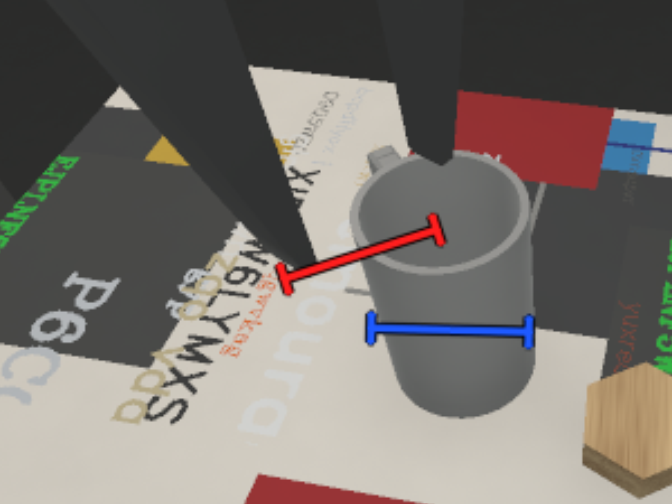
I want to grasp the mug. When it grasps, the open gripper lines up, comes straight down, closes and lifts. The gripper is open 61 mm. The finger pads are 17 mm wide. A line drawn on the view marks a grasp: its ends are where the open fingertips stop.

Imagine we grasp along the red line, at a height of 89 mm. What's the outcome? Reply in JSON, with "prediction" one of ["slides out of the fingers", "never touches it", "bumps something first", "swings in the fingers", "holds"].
{"prediction": "holds"}
